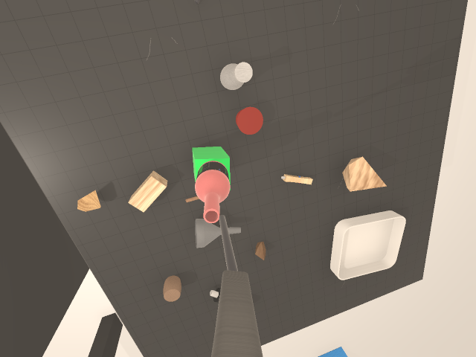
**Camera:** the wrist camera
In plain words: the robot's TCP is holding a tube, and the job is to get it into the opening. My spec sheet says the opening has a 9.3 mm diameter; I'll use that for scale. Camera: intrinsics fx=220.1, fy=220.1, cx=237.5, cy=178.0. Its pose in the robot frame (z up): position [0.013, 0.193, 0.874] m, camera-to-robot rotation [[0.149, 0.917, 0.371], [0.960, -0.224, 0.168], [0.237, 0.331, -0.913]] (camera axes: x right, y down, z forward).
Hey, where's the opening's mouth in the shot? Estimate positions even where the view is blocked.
(211, 216)
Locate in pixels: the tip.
(222, 217)
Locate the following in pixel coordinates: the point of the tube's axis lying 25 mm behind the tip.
(225, 232)
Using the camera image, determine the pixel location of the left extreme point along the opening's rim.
(205, 216)
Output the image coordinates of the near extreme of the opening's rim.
(211, 210)
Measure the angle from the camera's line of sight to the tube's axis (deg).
21.6
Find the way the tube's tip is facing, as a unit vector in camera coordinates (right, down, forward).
[-0.14, -0.19, 0.97]
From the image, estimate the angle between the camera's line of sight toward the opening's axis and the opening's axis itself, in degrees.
29.6
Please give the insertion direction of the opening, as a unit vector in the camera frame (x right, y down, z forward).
[-0.09, -0.34, 0.94]
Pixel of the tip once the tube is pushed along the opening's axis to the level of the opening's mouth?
(222, 216)
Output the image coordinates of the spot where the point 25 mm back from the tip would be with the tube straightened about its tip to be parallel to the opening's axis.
(223, 238)
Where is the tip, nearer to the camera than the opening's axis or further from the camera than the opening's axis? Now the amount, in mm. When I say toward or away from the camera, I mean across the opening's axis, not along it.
0.7 mm further
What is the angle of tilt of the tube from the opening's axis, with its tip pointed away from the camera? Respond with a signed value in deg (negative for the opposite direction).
8.7
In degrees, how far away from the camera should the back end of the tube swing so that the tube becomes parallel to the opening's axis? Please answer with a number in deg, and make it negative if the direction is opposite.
8.7
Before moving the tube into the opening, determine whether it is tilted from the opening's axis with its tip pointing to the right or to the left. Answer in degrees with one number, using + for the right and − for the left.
-2.7
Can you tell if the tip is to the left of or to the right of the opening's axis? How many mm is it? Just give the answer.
7.5 mm right
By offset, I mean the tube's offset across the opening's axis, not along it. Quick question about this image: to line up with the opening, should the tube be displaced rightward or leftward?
It should be displaced leftward.
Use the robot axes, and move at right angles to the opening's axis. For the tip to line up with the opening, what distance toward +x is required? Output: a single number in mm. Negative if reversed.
-2.0
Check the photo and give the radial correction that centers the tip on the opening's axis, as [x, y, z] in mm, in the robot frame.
[-2.0, -7.2, -1.1]
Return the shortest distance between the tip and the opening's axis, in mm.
7.6
